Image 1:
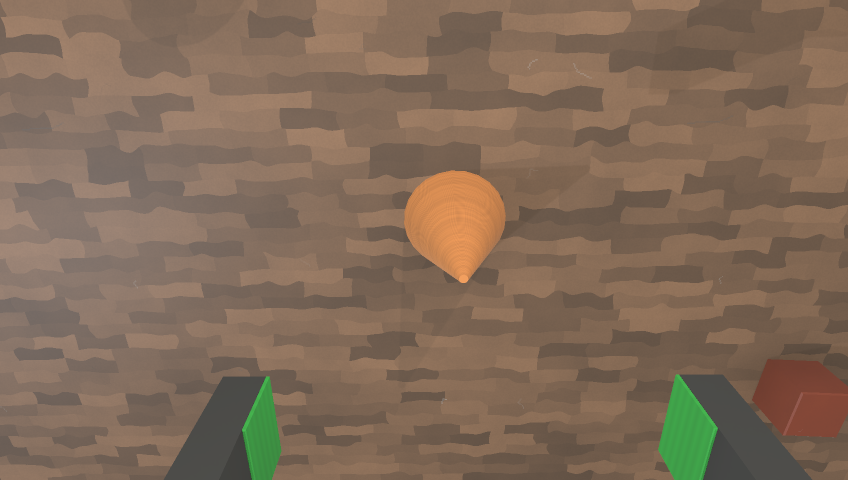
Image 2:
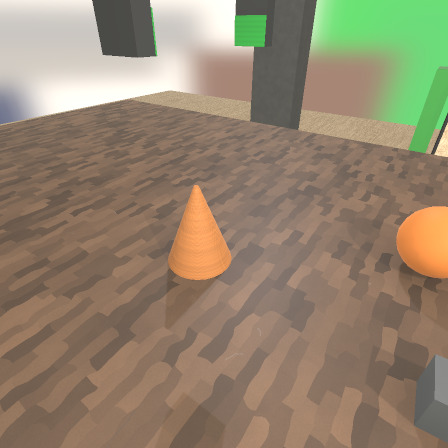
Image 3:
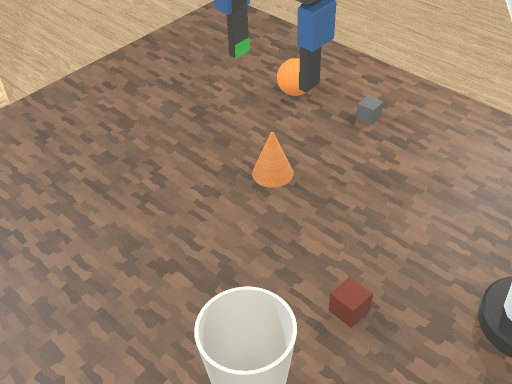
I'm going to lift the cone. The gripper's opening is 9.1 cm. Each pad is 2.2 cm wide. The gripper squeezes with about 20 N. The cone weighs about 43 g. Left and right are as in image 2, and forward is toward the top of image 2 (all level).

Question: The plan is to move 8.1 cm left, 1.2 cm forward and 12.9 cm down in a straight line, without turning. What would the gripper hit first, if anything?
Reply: Nothing
